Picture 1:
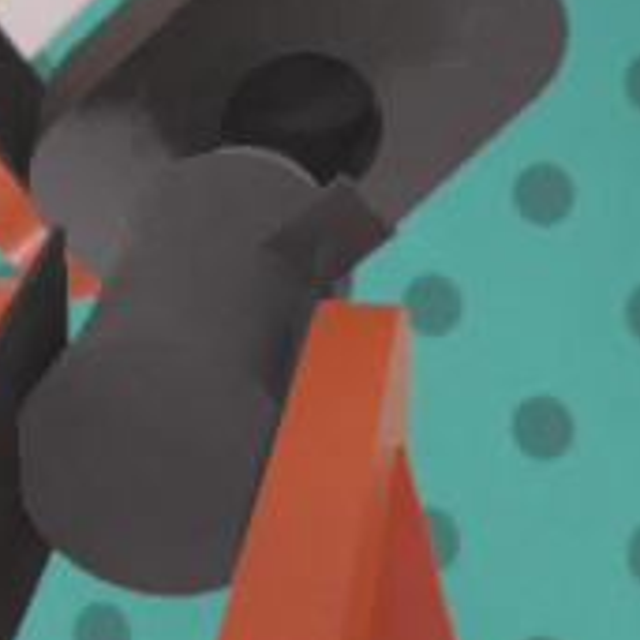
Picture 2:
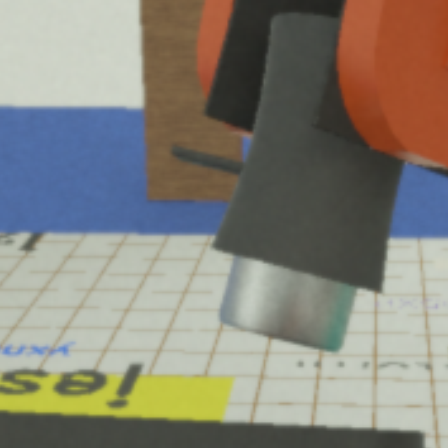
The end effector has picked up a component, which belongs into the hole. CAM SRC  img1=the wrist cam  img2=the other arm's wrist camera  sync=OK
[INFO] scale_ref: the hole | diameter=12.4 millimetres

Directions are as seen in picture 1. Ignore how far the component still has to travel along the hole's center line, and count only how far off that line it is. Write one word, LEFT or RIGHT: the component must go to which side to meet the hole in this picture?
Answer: RIGHT
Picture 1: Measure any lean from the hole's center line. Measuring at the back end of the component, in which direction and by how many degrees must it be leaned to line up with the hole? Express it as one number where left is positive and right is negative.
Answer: -13.5°
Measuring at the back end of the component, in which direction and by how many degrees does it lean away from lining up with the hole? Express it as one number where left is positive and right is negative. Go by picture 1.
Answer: +13.5°
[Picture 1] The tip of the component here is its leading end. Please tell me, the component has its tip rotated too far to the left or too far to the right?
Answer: Too far to the right.
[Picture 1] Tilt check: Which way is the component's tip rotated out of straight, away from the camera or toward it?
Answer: The tip is rotated 2.4° toward the camera.
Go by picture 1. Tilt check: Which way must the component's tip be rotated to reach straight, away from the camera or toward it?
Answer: The tip must be rotated 2.4° away from the camera.
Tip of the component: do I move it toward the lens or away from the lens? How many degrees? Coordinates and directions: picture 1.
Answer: Away from the lens, 2.4°
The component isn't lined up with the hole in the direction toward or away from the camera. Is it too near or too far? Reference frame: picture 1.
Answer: Too far
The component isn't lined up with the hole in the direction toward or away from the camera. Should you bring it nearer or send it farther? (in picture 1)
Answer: Nearer
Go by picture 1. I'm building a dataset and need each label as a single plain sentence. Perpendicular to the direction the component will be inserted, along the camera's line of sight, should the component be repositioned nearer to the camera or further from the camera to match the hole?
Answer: It should be repositioned nearer to the camera.
